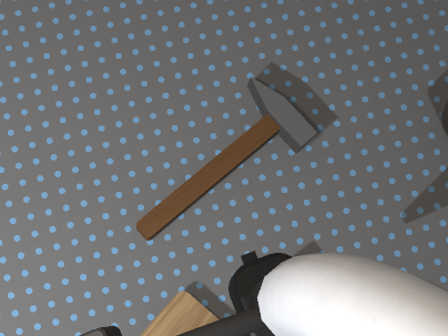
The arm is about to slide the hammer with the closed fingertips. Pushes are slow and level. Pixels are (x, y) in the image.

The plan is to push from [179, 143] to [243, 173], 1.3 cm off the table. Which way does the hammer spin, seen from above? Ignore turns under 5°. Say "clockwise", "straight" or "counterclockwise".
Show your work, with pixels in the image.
In the image, it goes mostly right.
The center of mass is at [274, 125].
The push's line passes below the center of mass.
Pushing right, below the center of mass, turns it counterclockwise.
Answer: counterclockwise
